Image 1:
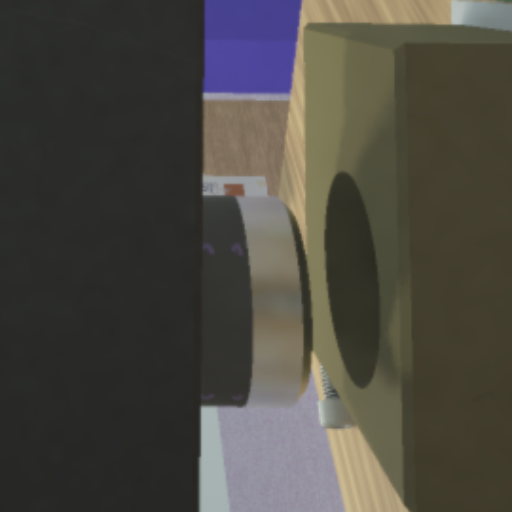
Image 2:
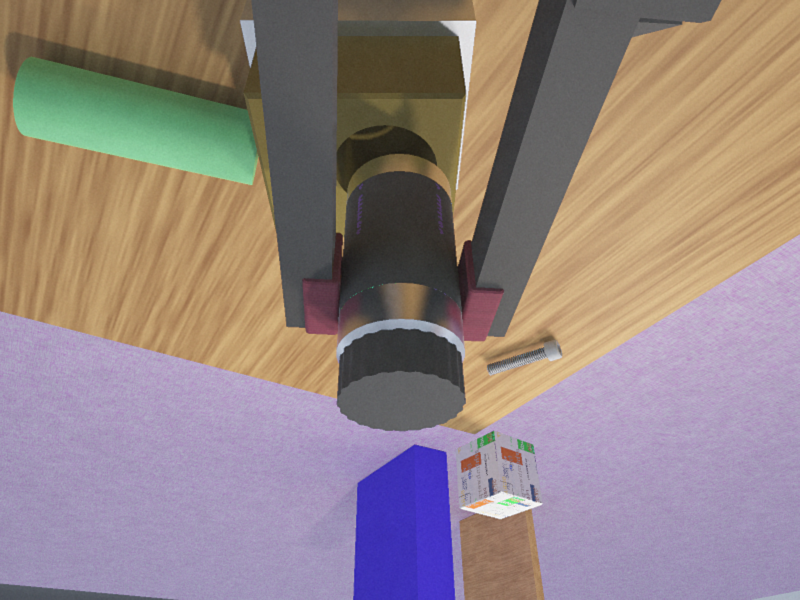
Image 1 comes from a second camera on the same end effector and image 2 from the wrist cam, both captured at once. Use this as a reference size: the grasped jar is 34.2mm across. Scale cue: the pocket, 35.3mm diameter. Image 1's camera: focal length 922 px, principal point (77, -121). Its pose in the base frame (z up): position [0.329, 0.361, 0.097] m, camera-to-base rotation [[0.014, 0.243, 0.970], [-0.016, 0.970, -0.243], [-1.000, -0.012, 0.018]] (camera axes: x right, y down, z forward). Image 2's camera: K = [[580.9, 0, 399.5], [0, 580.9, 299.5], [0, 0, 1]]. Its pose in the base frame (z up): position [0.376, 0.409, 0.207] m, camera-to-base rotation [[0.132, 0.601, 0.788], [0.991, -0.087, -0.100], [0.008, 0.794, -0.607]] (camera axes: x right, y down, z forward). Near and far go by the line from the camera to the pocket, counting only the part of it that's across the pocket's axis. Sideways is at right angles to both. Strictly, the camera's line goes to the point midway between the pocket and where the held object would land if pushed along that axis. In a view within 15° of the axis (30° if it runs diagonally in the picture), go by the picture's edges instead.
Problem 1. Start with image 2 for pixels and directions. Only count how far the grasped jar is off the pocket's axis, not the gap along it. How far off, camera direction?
1.4 mm too far from the camera.

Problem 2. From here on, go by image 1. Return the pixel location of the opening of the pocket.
(349, 275)

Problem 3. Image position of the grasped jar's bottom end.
(292, 298)

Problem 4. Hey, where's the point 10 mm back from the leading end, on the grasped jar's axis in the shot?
(236, 296)

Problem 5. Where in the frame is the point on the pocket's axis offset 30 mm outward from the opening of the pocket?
(179, 271)

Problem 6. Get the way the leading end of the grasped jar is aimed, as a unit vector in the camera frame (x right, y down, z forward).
[1.00, 0.01, -0.02]

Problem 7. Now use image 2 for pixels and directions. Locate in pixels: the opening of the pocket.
(385, 168)

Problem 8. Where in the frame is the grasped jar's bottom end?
(398, 191)

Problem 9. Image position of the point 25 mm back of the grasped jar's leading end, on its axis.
(399, 246)

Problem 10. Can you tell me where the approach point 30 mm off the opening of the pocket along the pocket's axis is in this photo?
(384, 232)

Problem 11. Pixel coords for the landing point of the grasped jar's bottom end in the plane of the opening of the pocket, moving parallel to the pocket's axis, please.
(398, 172)

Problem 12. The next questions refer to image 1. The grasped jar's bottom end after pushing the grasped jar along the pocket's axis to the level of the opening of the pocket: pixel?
(347, 299)

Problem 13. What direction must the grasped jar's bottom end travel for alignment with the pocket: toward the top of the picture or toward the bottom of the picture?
Up

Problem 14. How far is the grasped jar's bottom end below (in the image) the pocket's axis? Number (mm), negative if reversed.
3.9
